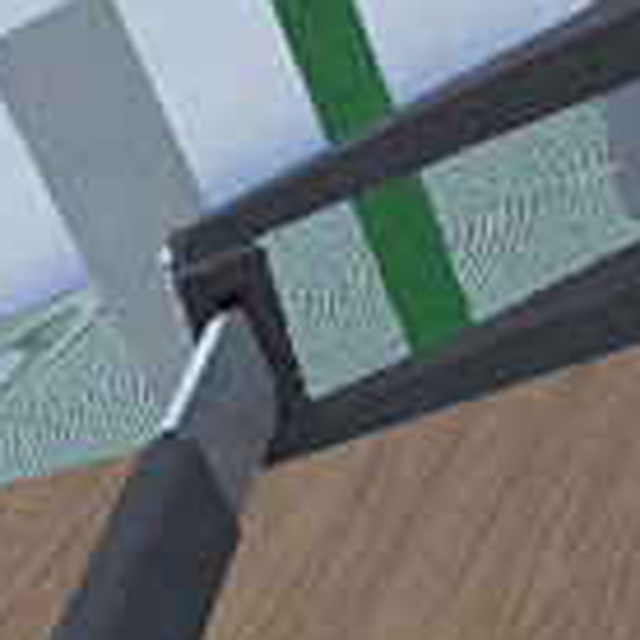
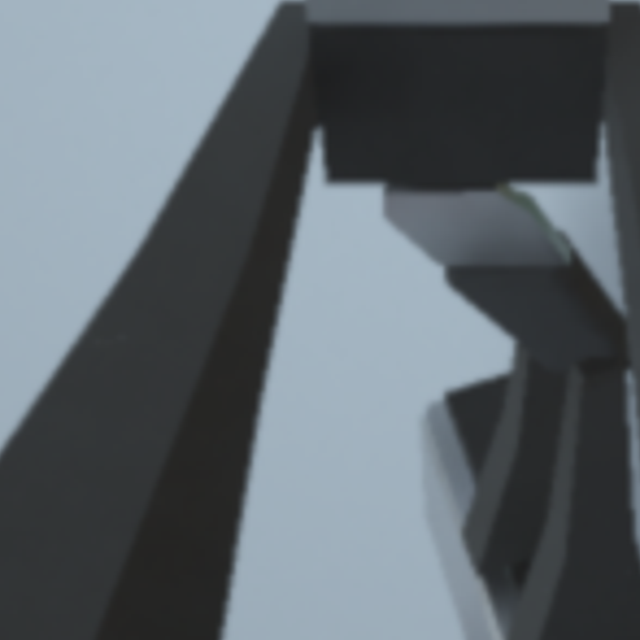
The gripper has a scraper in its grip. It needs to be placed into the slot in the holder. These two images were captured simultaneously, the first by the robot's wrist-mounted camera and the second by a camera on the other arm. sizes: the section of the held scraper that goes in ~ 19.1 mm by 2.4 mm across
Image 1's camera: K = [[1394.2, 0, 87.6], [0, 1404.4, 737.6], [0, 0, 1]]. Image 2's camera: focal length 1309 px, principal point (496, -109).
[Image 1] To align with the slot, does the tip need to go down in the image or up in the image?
Down
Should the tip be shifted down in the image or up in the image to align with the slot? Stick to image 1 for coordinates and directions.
Down
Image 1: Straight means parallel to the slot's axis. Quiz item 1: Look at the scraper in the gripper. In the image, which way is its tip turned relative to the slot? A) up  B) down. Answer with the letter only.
A
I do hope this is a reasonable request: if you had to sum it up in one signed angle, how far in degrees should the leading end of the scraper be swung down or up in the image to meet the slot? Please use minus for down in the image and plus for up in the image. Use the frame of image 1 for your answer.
-20.9°
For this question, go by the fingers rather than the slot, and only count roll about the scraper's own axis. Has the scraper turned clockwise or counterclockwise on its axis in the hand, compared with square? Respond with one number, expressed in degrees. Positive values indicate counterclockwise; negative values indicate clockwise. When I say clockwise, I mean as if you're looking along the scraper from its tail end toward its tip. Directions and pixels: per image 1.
28.3
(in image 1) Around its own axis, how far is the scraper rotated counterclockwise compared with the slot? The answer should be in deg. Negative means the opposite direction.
4.9
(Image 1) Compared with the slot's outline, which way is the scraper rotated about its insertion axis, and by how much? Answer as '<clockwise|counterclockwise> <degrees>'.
counterclockwise 4.9
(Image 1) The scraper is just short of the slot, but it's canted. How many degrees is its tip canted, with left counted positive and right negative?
-19.4°
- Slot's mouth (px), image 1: (251, 358)
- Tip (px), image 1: (255, 347)
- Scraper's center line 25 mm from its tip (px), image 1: (216, 439)
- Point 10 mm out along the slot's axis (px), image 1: (260, 370)
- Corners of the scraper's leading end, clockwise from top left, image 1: (233, 309), (241, 307), (276, 385), (269, 387)
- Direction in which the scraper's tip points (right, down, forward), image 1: [0.30, -0.70, 0.65]
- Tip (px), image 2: (439, 188)
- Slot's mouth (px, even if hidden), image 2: (462, 142)
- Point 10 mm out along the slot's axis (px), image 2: (464, 200)
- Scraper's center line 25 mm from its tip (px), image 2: (486, 238)
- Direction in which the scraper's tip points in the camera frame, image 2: [-0.22, -0.47, -0.86]
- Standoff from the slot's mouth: 7.1 mm
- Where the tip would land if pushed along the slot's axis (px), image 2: (438, 146)
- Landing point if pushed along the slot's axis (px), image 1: (249, 340)
